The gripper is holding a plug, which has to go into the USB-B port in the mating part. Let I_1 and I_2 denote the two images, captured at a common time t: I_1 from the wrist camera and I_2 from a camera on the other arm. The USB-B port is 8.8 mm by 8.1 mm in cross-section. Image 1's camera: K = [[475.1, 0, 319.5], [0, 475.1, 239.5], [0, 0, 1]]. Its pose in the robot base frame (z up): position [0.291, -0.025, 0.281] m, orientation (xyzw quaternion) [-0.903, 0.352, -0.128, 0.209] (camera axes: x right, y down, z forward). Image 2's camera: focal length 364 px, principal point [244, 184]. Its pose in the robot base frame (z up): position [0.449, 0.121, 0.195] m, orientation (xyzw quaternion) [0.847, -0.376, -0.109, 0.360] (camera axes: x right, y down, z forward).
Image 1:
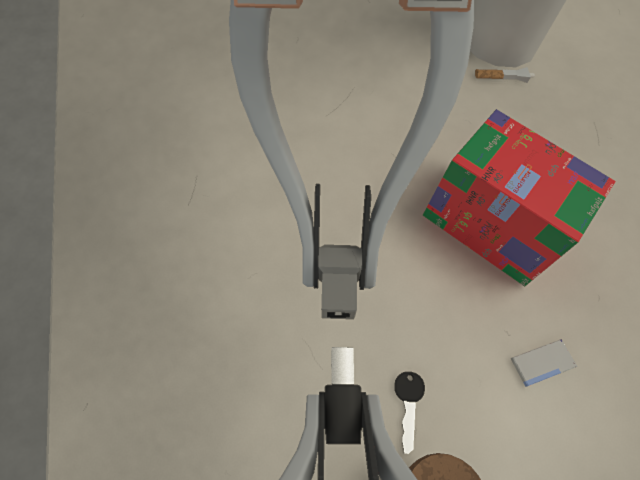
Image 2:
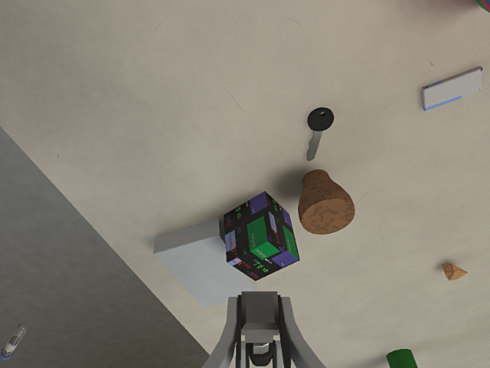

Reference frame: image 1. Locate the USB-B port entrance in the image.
[338, 315]
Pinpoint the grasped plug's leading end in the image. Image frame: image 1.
[342, 348]
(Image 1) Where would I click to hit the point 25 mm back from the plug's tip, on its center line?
[343, 428]
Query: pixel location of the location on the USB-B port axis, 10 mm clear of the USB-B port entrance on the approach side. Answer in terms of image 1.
[337, 344]
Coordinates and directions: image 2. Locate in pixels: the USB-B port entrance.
[258, 328]
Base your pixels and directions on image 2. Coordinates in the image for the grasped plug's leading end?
[260, 337]
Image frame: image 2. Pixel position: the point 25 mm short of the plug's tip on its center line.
[260, 352]
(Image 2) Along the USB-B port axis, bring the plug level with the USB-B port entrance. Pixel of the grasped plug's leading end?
[261, 329]
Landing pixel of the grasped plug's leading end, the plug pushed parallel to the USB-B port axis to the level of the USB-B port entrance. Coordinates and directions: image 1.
[342, 314]
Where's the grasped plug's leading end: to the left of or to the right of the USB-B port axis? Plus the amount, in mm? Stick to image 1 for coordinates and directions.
right, 1 mm
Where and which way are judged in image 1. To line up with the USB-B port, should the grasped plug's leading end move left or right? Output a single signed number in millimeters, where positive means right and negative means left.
-1
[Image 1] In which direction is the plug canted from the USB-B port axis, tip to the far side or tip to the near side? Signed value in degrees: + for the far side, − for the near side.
0
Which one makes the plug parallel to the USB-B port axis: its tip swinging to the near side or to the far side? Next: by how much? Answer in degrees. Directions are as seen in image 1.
0°
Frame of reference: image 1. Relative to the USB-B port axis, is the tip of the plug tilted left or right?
left
